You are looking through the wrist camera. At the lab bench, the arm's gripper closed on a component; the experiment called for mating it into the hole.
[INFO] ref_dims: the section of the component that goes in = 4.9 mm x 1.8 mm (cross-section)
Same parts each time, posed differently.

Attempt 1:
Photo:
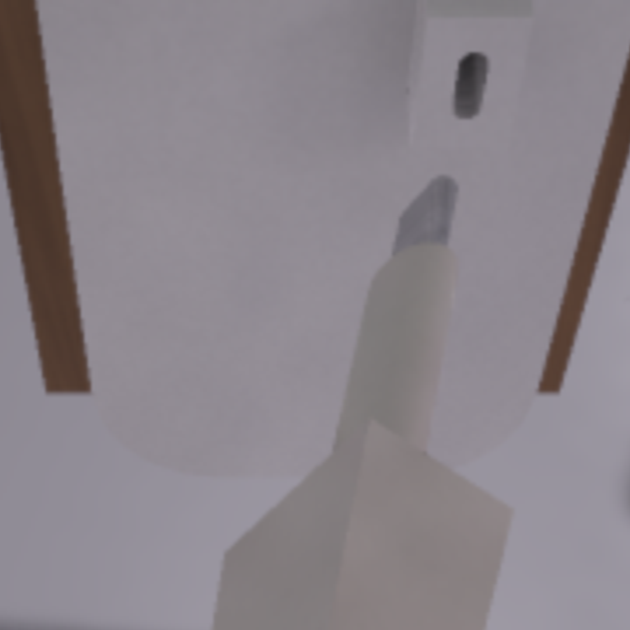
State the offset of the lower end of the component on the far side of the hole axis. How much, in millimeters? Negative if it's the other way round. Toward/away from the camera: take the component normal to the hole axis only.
-0.7
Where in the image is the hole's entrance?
(469, 86)

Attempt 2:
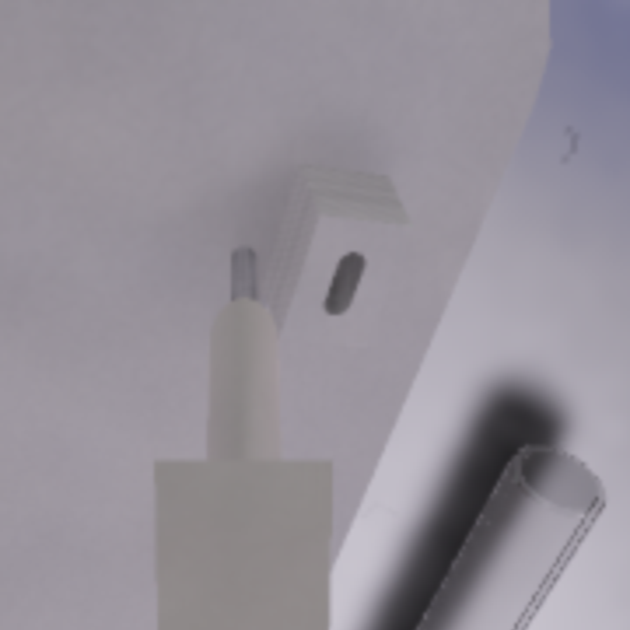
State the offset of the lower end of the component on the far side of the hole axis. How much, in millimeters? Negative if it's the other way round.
-4.2
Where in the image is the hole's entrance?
(344, 284)

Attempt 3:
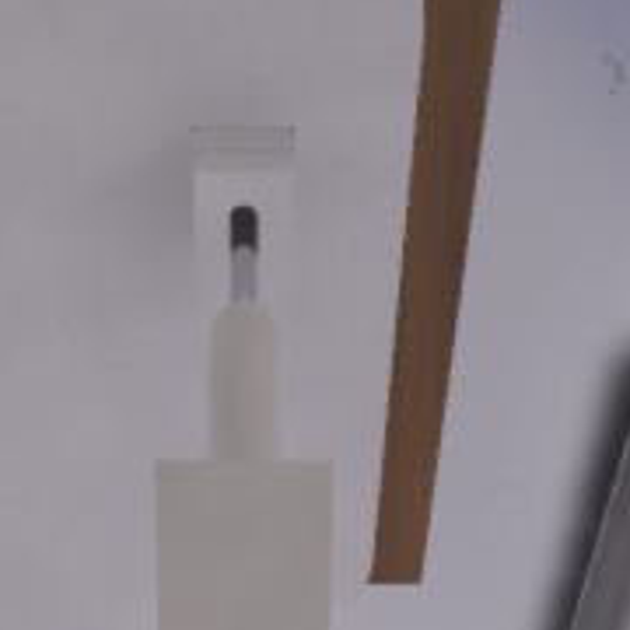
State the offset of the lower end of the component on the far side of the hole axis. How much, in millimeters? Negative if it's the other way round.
0.0
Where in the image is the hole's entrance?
(244, 239)
